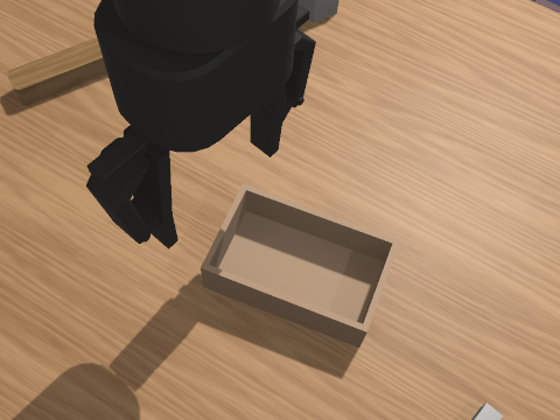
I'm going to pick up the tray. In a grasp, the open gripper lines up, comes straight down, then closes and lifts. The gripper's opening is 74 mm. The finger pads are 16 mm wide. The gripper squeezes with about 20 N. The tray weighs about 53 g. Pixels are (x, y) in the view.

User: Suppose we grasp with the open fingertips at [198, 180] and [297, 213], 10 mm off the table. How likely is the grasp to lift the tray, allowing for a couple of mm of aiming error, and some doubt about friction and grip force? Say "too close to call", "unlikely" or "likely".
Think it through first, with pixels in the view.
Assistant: Way in: a finger hits the tray at [296, 207].
Answer: unlikely
